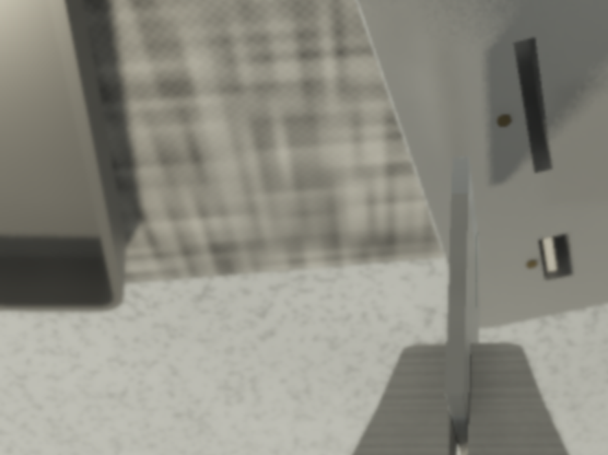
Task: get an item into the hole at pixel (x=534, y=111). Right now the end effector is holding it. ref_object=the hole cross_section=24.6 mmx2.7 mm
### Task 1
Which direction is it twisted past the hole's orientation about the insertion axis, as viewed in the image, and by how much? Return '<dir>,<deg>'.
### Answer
clockwise,6
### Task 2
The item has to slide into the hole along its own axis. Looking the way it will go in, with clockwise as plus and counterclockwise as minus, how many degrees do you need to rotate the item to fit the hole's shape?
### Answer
-6°
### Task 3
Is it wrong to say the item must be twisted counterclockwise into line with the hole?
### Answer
No
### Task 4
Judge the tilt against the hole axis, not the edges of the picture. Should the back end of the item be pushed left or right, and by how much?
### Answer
Right, 9°
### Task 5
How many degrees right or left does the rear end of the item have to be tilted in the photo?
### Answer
9° right.
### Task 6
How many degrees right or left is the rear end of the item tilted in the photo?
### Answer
9° left.
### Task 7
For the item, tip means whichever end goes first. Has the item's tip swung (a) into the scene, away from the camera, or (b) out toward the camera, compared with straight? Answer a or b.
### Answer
b
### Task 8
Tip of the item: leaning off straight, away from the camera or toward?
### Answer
Toward
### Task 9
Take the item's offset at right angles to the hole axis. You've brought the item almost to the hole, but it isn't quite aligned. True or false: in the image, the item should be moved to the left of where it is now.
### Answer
False
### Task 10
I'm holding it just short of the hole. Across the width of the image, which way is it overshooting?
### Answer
To the left.
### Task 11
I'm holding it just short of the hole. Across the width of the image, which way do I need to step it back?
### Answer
To the right.
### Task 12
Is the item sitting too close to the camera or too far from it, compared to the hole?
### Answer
Too far
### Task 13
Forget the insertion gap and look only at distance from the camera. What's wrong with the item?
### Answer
Too far from the camera.
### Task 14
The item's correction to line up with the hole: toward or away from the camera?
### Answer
Toward
